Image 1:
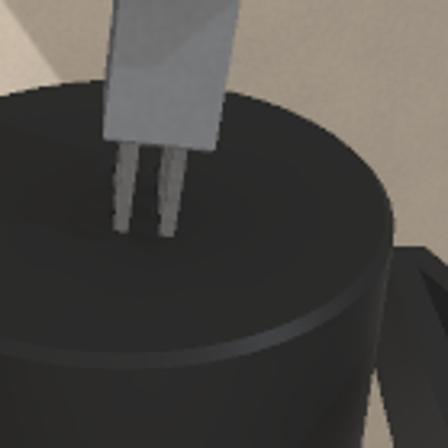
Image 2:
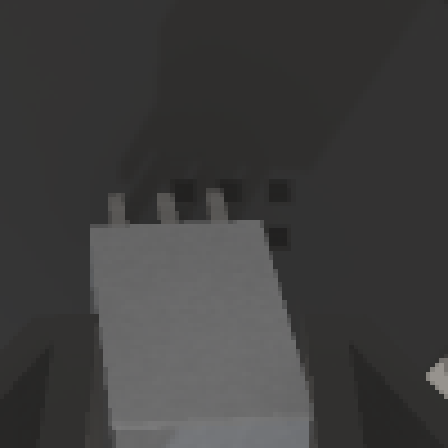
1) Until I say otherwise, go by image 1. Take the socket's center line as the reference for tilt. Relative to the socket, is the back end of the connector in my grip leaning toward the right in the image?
Yes
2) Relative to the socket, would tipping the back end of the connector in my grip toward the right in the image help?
No
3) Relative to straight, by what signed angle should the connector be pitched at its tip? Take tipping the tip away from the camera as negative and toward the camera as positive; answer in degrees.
-6°
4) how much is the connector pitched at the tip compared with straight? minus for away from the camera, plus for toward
+6°
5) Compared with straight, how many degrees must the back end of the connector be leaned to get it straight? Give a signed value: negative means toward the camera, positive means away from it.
-6°
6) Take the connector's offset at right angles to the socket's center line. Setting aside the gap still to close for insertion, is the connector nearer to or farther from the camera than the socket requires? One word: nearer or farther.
nearer
